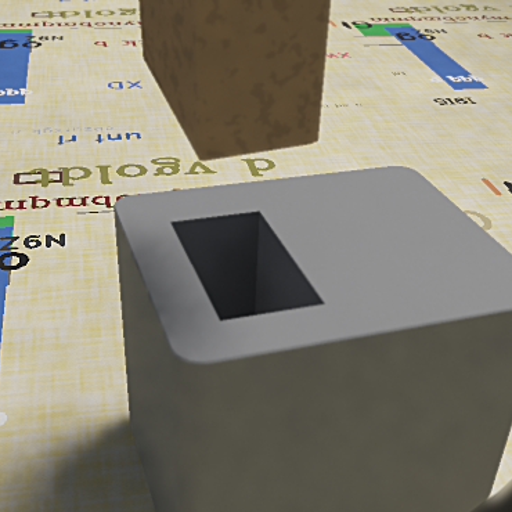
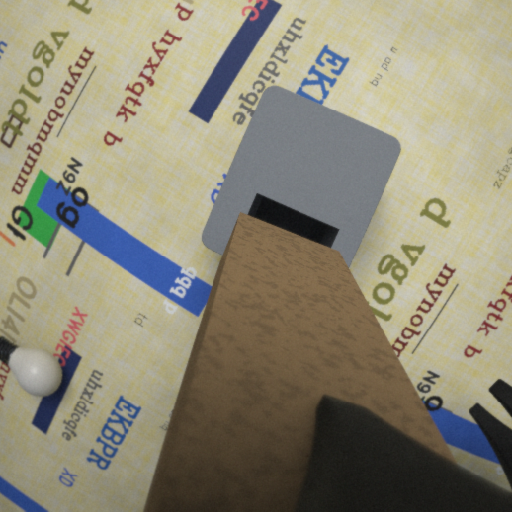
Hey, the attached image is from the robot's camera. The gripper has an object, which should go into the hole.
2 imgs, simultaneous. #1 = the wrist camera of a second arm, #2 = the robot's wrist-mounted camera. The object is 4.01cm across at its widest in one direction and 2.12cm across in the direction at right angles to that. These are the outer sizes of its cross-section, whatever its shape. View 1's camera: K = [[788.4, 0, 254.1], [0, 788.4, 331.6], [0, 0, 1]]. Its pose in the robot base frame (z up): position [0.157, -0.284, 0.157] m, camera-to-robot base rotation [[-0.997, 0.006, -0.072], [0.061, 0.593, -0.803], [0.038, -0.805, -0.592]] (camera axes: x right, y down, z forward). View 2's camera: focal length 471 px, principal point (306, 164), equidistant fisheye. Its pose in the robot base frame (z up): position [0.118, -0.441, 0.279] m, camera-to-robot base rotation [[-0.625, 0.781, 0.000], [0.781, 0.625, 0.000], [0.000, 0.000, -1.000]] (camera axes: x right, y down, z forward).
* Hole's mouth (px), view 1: (242, 260)
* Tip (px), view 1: (224, 101)
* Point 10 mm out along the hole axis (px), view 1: (243, 218)
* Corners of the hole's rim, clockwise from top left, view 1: (170, 221), (259, 211), (325, 304), (220, 321)
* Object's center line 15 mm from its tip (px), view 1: (223, 21)
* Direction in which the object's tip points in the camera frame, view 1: [-0.02, 0.73, 0.69]
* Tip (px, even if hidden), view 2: (279, 256)
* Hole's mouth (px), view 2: (288, 233)
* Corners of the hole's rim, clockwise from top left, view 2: (256, 193), (339, 229), (319, 272), (238, 236)
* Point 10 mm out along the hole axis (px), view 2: (287, 236)
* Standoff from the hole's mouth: 34.8 mm
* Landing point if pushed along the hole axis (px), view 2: (283, 241)
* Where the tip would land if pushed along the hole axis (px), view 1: (221, 262)

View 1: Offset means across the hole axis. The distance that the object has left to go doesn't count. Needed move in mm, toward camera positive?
-1.0 mm

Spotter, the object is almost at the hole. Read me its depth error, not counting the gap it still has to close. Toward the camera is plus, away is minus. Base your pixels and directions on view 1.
+1.0 mm

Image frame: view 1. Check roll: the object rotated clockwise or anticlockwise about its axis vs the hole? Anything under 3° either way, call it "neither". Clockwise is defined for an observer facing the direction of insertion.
neither

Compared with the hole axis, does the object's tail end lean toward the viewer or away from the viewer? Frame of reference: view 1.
Toward

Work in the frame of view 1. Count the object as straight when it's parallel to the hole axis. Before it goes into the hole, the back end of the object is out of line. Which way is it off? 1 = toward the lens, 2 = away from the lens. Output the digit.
1
